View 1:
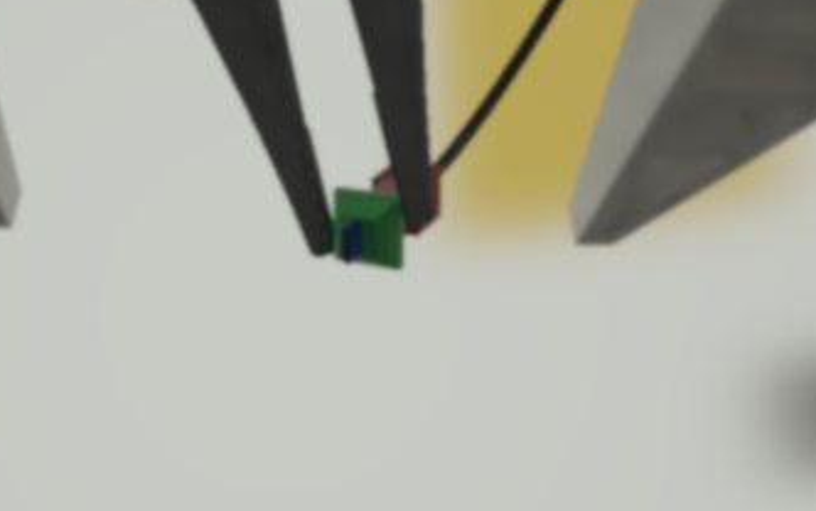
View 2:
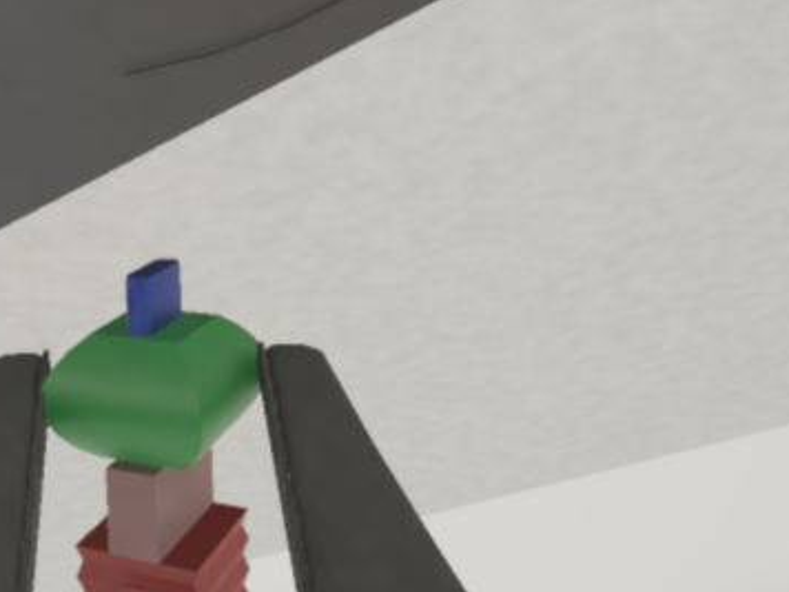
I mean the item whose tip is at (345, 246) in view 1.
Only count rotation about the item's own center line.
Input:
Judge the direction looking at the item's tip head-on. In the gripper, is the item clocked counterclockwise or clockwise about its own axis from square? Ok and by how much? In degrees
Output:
26° clockwise
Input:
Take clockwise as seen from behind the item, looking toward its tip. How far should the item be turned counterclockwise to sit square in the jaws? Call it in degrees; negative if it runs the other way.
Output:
-26
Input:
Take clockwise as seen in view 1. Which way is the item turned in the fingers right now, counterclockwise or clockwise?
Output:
clockwise
